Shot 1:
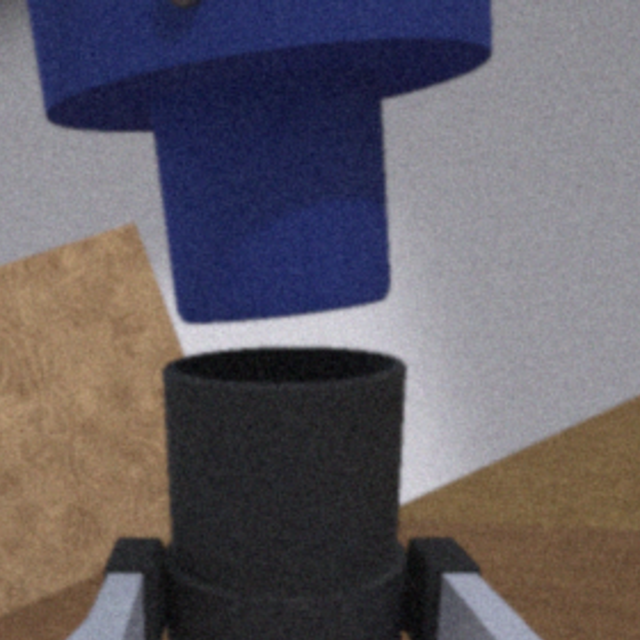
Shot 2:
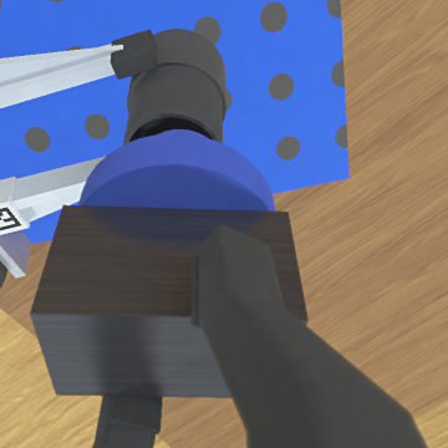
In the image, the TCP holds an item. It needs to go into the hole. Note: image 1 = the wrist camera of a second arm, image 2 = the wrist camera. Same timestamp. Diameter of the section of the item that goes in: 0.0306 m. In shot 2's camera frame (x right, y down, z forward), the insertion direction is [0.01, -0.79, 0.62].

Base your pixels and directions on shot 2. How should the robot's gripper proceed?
Swing the item's tail end 5.7 degrees further from the camera, pivoting on its tip. Shift the item 3.0 mm to the left and 0.9 mm further from the camera. Then guide it straight in.
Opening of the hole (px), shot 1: [283, 363]
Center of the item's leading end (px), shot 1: [283, 309]
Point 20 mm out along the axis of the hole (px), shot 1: [283, 212]
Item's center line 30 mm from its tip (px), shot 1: [262, 74]
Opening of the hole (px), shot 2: [172, 156]
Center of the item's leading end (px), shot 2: [180, 168]
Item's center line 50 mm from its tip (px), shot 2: [175, 274]
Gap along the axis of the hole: 7.0 mm
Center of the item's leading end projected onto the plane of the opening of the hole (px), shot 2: [181, 155]
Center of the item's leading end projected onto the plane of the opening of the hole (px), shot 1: [283, 359]
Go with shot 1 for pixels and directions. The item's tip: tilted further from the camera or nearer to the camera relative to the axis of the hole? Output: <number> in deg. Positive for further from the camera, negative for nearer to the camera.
-2.0
